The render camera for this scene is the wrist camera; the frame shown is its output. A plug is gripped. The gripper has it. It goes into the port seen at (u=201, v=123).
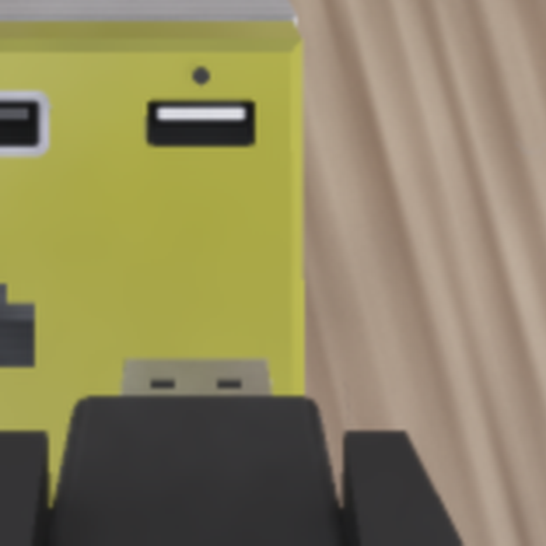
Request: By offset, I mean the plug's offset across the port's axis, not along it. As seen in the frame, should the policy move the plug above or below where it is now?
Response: Above
